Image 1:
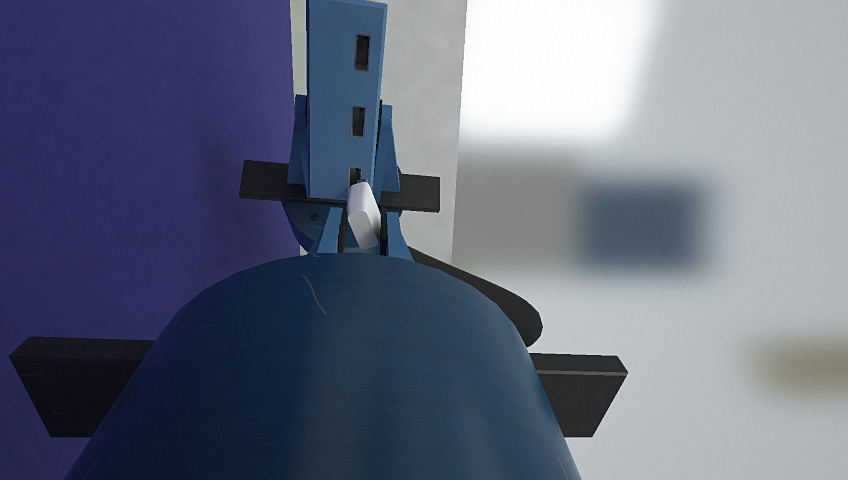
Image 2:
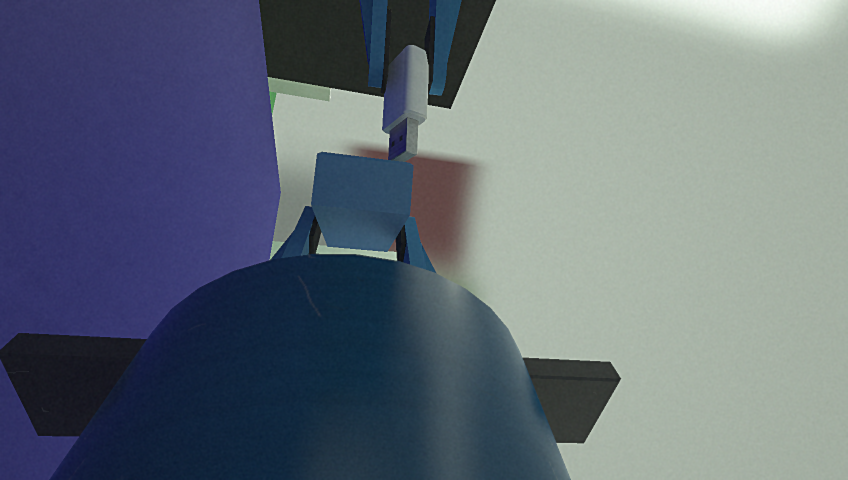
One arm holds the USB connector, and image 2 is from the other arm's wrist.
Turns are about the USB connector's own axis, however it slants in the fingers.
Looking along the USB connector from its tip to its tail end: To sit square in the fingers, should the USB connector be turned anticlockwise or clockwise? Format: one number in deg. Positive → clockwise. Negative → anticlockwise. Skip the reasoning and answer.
-23

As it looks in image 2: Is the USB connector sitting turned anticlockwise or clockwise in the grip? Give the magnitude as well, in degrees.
Clockwise, 23°

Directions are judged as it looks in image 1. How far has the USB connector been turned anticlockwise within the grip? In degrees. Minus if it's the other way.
23

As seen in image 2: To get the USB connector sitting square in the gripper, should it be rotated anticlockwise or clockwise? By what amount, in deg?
Anticlockwise, 23°

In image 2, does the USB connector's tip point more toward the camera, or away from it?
Toward
